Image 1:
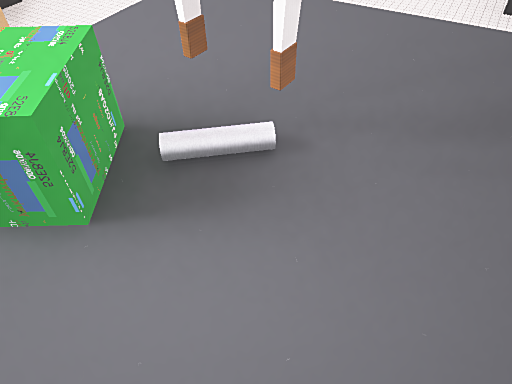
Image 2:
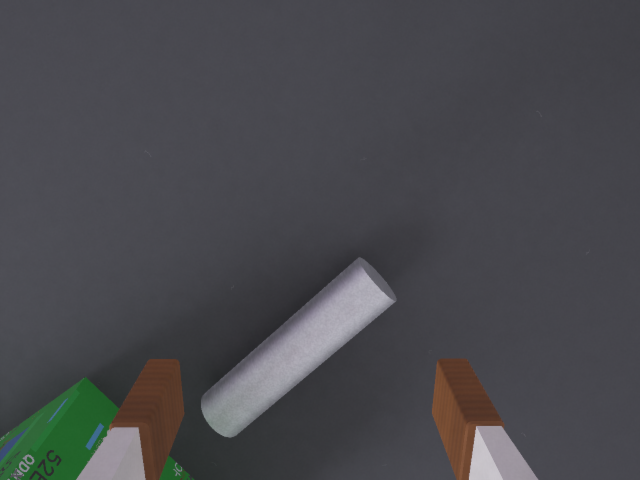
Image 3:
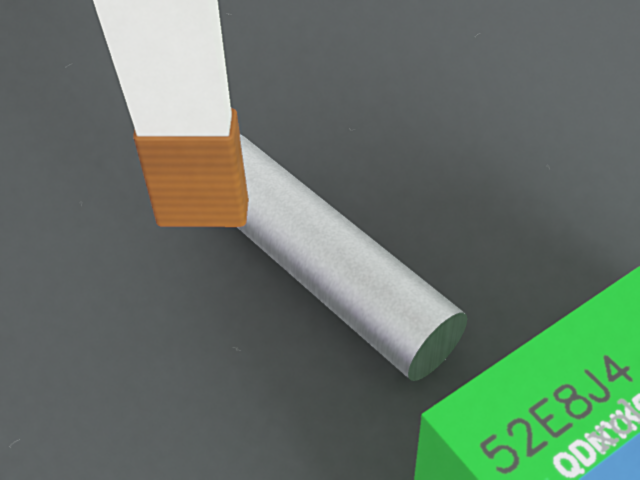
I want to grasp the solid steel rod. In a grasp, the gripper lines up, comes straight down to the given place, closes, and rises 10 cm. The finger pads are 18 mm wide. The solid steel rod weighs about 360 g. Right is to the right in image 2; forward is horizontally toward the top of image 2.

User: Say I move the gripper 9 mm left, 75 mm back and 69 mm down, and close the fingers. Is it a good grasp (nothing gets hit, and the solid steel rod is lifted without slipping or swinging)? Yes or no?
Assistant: No

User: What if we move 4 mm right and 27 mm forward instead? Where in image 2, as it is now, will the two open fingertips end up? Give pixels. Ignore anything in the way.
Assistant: (188, 308) and (455, 308)

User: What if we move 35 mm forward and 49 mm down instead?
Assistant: (207, 231) and (409, 232)

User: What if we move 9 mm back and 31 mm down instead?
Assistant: (205, 358) and (411, 357)

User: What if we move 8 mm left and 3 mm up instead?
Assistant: (151, 394) and (409, 393)

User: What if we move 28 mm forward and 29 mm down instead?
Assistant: (196, 268) and (419, 269)

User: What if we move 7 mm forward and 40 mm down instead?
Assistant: (207, 307) and (409, 307)
